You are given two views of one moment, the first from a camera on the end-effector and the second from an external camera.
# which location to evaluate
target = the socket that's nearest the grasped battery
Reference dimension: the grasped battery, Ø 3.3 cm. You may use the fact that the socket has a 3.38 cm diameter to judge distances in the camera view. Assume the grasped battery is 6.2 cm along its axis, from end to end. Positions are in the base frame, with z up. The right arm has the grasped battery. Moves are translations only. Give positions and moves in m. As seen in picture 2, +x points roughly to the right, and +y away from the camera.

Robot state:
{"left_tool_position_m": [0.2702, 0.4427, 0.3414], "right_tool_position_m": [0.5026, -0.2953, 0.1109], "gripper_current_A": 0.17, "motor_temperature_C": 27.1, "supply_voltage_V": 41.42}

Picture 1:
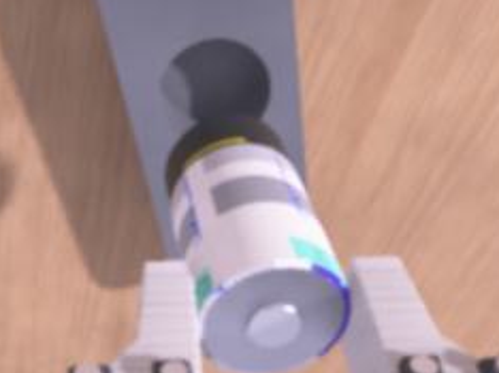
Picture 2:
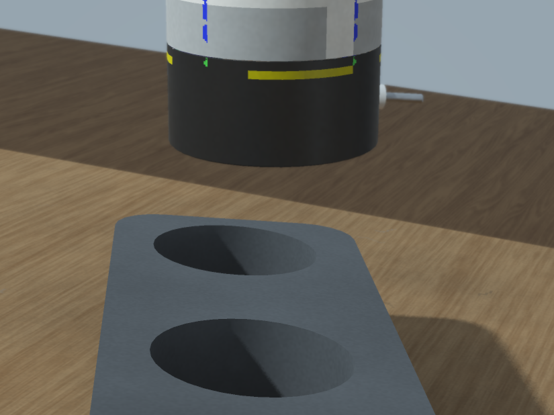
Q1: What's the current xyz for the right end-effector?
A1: [0.5026, -0.2953, 0.1109]

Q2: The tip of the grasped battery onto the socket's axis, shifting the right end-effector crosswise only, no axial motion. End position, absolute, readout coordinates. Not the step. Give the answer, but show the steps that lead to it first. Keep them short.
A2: Now at [0.5026, -0.2953, 0.1109]
Move by [-0.0005, -0.0032, 0.0000]
x: 0.5026 - 0.0005 = 0.5021
y: -0.2953 - 0.0032 = -0.2985
z: 0.1109 + 0.0000 = 0.1109
Answer: [0.5021, -0.2985, 0.1109]

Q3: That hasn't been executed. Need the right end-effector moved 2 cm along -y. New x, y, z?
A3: [0.5026, -0.3153, 0.1109]
